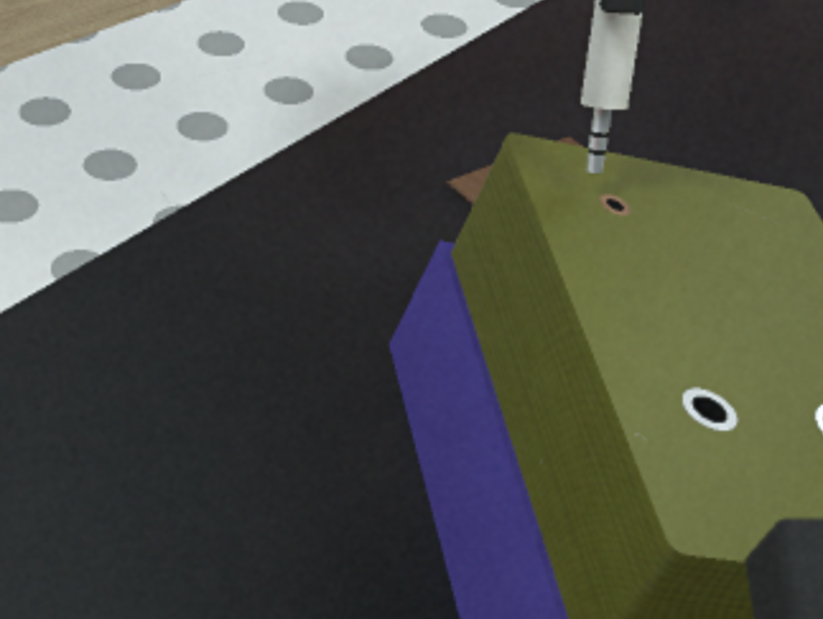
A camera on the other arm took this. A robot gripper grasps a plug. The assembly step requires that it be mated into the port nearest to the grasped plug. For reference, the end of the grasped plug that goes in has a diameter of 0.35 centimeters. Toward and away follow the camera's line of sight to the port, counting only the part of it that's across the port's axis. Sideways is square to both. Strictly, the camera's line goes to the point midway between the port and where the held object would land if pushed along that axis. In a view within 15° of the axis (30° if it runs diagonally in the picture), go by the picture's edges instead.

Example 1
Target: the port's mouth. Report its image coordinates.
[615, 205]
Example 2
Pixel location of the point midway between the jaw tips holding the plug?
[618, 5]
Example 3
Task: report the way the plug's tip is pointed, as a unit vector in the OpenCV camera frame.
[-0.07, 0.93, 0.37]
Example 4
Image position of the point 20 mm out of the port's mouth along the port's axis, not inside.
[659, 125]
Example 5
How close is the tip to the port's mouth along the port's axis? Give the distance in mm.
4.9 mm
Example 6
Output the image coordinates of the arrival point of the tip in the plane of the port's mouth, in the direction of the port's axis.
[583, 192]
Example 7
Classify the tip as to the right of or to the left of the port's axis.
Left
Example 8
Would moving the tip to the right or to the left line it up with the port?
Right
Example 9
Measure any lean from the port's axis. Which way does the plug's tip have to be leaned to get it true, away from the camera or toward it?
Away
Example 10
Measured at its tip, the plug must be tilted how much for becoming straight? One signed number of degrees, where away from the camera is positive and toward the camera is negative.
+14.6°
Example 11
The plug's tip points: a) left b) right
b
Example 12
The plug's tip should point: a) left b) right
a
